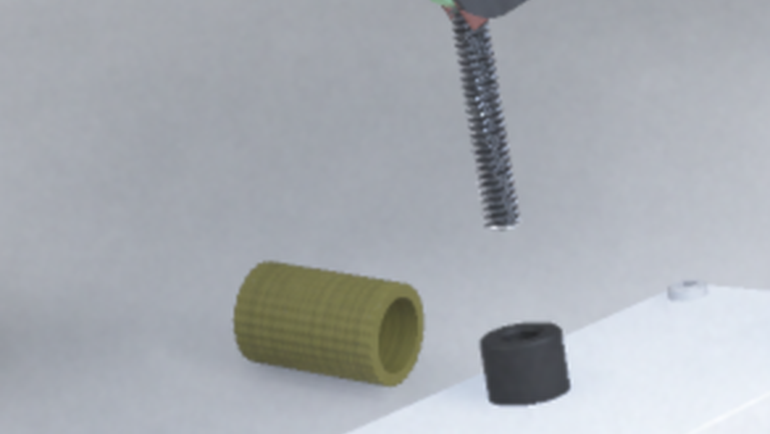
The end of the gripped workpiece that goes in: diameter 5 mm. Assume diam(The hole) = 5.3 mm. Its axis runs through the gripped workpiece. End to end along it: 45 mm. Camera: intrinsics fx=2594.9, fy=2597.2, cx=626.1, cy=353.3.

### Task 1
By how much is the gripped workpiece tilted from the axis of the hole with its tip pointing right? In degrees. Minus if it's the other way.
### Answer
0
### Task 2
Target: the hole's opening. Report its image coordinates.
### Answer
(520, 333)
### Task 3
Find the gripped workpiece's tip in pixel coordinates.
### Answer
(502, 225)
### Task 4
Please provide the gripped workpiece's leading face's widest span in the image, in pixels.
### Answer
37 px
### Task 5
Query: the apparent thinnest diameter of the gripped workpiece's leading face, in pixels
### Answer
9 px
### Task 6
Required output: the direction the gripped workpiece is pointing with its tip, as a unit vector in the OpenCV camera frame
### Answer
[0.14, 0.95, 0.29]
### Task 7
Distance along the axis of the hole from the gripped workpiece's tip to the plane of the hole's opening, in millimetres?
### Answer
14.5 mm
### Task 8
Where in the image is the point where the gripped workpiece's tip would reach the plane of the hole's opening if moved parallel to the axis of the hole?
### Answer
(520, 333)
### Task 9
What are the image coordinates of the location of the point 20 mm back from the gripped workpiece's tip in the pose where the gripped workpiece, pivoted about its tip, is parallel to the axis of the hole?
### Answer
(478, 73)
